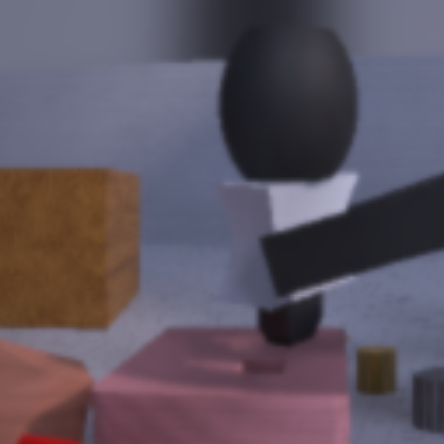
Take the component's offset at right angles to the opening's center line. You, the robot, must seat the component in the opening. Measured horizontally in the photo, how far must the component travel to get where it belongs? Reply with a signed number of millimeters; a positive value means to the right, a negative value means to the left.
-7.4 mm
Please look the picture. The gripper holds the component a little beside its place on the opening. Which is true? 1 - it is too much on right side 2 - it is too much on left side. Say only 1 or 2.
1
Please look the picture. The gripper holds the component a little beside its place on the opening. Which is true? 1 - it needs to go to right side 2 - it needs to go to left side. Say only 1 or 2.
2
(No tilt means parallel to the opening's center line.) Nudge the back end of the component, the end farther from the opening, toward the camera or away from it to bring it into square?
Away from it
